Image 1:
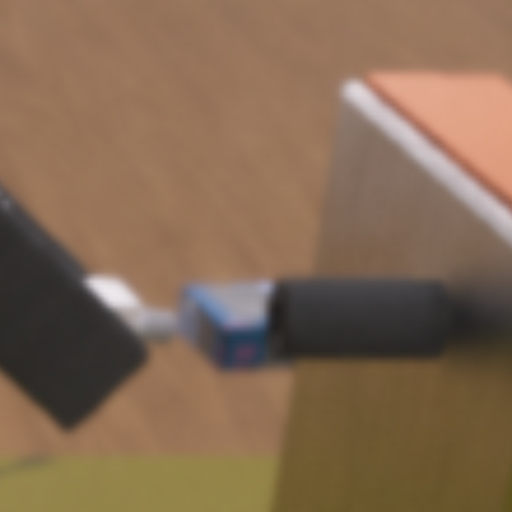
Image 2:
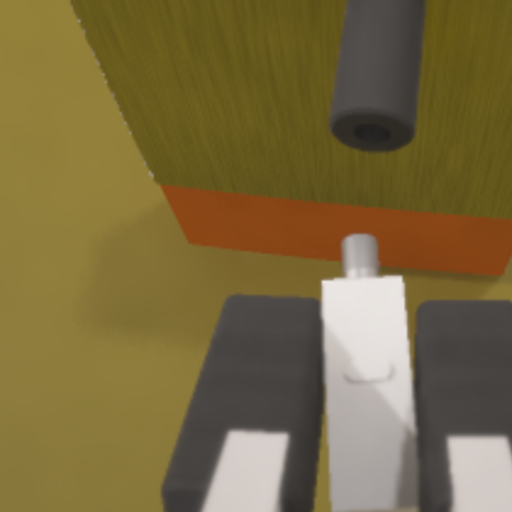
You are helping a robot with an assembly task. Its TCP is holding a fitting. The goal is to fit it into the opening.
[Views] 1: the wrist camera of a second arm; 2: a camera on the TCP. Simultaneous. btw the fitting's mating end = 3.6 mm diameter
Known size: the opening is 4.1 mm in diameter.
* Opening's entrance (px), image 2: [371, 133]
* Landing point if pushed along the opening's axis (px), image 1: [274, 328]
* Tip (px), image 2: [359, 241]
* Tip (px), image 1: [169, 327]
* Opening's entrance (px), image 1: [276, 318]
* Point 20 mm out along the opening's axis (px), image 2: [350, 311]

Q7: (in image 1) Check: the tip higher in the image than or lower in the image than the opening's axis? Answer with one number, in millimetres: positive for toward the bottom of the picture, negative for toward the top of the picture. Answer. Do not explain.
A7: 1
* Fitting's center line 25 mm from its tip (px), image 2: [374, 484]
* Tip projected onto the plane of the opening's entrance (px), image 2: [371, 138]

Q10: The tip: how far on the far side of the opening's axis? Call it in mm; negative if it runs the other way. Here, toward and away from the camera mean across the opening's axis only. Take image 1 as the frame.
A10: 0

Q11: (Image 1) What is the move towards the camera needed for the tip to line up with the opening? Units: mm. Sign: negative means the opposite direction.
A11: 0
